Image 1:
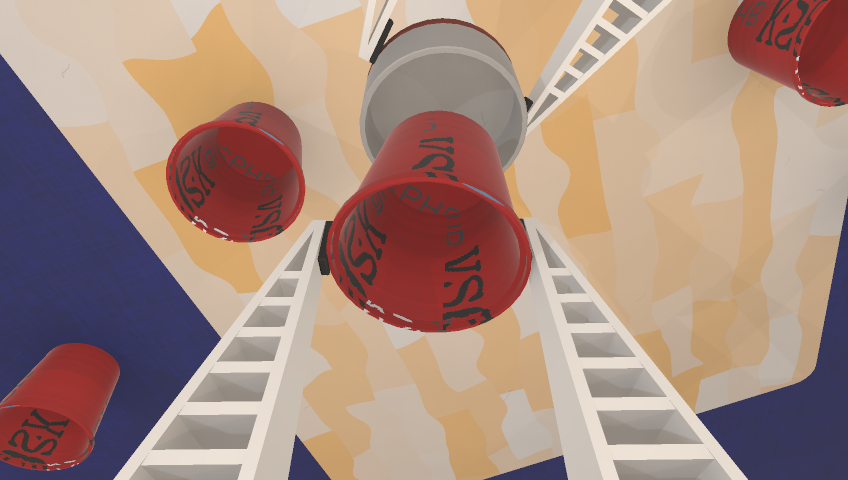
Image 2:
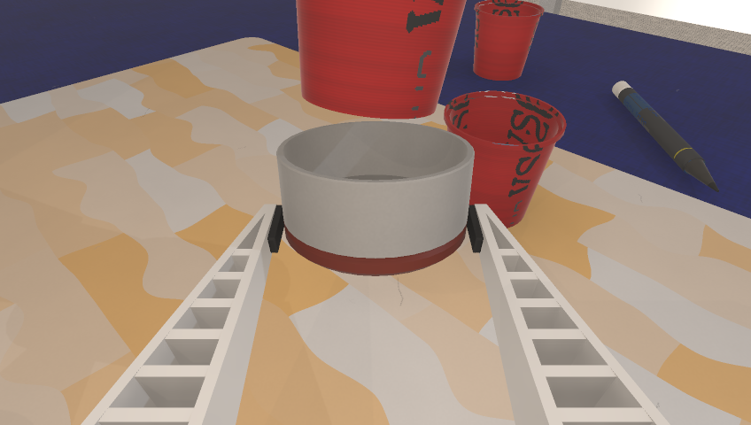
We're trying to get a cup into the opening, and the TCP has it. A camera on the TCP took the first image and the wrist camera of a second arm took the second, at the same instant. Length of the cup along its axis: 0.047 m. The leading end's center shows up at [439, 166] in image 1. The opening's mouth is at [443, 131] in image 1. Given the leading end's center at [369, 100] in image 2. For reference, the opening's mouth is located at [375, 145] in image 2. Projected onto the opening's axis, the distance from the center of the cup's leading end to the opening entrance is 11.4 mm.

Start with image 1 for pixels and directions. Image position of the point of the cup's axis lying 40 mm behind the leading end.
[429, 246]

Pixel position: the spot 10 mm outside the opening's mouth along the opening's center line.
[444, 147]

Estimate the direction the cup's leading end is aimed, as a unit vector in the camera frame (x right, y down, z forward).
[0.09, -0.62, 0.78]

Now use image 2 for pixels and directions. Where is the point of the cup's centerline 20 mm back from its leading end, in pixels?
[377, 23]

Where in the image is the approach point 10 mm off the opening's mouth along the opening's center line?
[375, 110]

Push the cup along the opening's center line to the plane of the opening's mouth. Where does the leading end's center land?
[369, 139]

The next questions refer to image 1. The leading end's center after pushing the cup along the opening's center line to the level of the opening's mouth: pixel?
[438, 147]

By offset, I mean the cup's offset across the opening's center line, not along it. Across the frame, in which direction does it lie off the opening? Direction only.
left

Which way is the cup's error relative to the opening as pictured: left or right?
Left

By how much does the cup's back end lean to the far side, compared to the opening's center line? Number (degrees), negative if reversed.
-4

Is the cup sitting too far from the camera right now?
Yes

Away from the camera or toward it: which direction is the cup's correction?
Toward the camera.

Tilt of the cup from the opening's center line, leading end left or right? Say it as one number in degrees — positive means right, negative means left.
5

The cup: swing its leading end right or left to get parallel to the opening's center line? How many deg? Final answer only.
left, 5°

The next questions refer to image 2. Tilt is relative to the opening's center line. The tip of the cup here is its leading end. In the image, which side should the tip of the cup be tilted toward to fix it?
Right

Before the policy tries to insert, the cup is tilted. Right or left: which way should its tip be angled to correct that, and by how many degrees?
Right, 7 degrees
